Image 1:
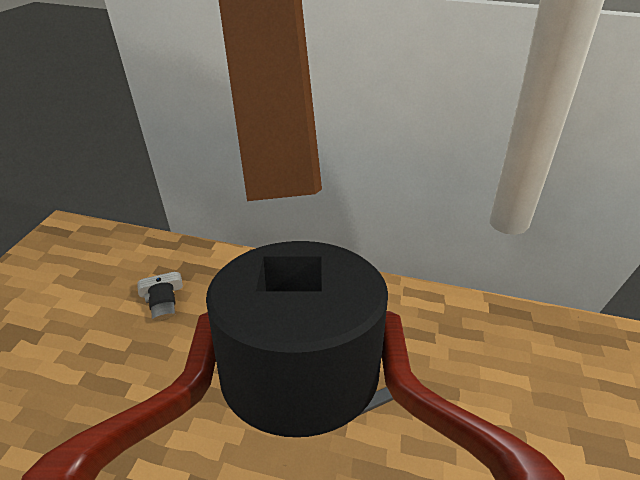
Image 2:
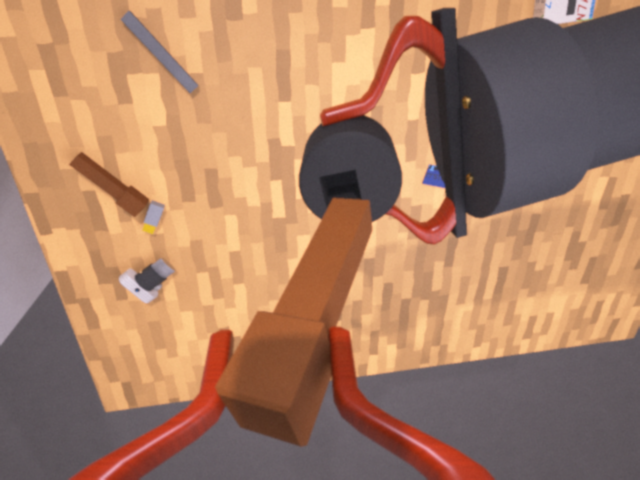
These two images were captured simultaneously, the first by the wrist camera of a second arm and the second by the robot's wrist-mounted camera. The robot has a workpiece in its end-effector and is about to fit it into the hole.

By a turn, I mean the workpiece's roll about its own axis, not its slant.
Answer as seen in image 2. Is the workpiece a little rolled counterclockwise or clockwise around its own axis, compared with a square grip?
Counterclockwise
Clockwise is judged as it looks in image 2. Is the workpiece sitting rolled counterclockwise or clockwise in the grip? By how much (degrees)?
Counterclockwise, 12°
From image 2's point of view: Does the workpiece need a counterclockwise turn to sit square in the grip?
No
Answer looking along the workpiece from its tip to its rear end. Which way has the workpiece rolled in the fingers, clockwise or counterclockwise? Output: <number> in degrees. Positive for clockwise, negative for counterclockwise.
12
